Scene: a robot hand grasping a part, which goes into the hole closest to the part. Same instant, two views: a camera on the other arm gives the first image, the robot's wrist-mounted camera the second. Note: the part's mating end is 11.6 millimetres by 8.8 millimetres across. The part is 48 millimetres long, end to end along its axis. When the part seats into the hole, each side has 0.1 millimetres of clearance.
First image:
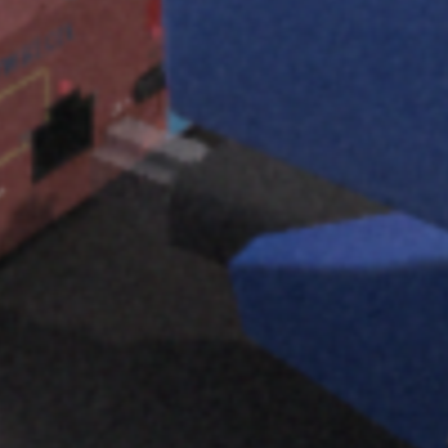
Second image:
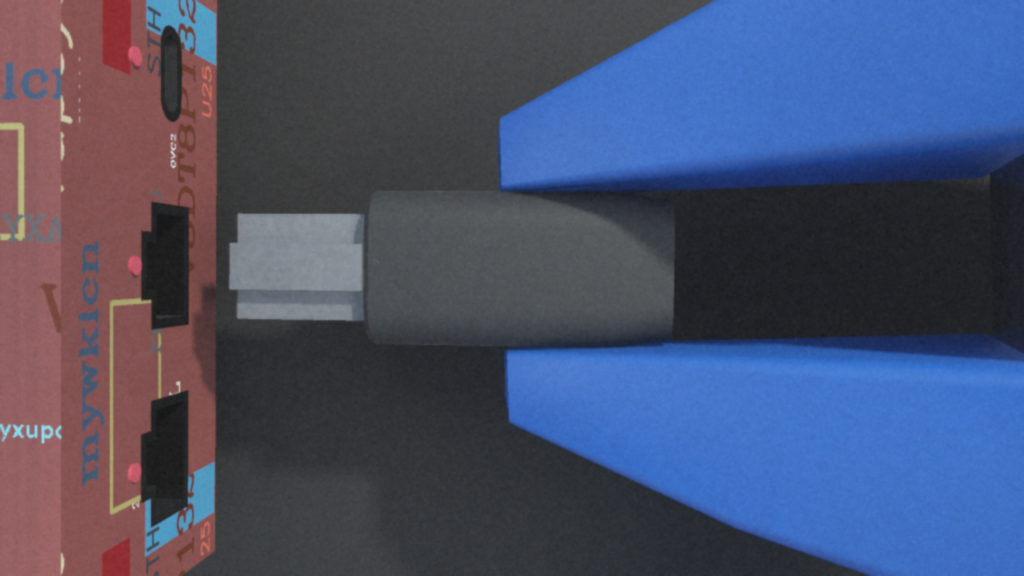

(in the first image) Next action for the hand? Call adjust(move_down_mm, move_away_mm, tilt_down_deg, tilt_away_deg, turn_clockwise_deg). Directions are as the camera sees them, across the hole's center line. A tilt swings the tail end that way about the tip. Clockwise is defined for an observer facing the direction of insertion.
adjust(0.0, -0.1, 0, 0, 0)
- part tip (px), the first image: (113, 157)
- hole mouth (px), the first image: (63, 138)
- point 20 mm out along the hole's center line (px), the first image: (176, 181)
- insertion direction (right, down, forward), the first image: [-0.81, -0.25, 0.53]
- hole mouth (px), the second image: (170, 265)
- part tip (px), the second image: (247, 266)
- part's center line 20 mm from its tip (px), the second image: (419, 267)
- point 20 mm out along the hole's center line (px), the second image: (340, 267)
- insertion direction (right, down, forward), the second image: [-1.00, -0.01, 0.09]
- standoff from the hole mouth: 9.1 mm
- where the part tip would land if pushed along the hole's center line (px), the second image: (170, 265)
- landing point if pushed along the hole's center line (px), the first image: (63, 138)
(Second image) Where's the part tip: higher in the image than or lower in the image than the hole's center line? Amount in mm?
0.1 mm higher
